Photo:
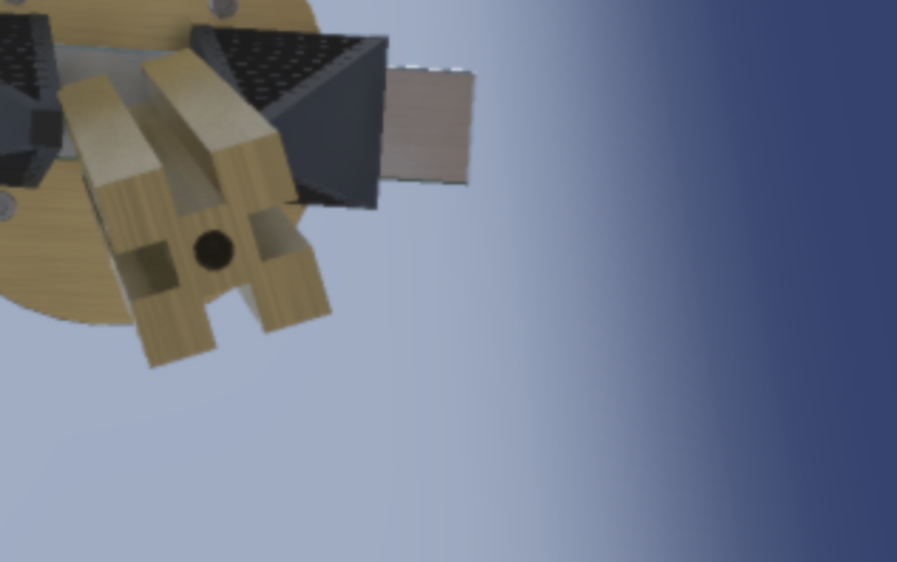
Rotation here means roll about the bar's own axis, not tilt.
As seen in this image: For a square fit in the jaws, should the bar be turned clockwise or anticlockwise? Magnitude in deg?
clockwise, 21°
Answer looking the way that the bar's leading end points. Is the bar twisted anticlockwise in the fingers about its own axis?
no
